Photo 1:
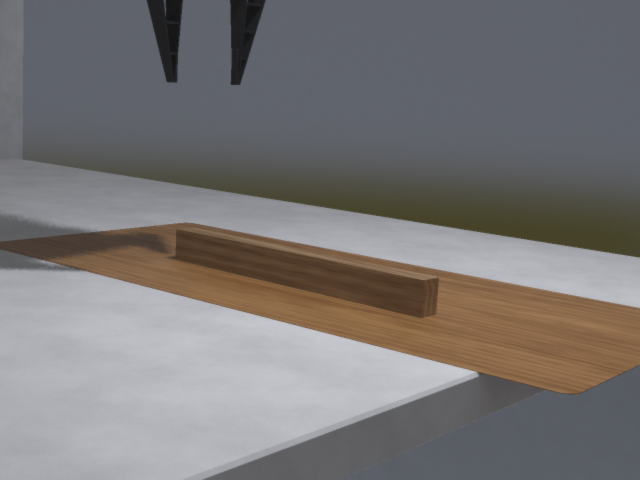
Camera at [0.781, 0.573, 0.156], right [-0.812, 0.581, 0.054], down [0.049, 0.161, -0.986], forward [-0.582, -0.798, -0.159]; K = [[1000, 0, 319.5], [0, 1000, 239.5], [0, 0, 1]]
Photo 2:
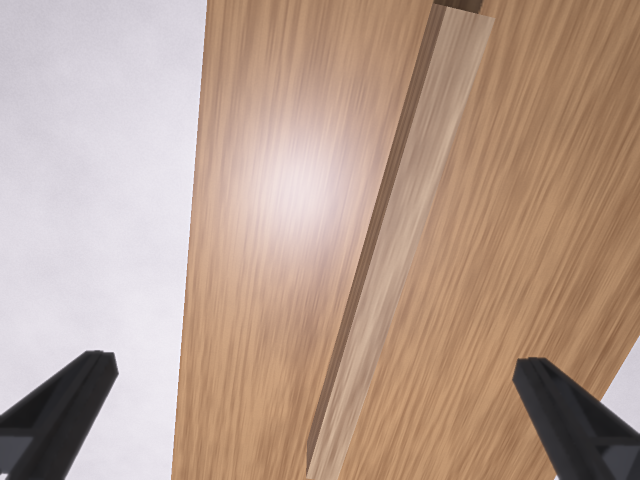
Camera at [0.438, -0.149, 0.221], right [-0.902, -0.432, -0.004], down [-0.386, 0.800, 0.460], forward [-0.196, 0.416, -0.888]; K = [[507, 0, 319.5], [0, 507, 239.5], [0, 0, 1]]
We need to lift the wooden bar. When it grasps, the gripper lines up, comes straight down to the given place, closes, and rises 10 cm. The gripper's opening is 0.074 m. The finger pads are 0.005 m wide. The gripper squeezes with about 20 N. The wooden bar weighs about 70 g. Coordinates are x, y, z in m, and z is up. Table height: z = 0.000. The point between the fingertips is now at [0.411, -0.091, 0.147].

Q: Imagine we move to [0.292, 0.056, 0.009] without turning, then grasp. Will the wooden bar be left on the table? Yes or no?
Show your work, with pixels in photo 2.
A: Open fingertips: [331, 445] and [455, 447]
Their height above the table: 0.009 m
Way in: a finger hits the wooden bar at [328, 473].
Answer: Yes

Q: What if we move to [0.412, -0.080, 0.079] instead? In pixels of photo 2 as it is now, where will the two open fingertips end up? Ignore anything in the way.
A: [182, 237] and [418, 241]

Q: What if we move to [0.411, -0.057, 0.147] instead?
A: [76, 471] and [421, 476]
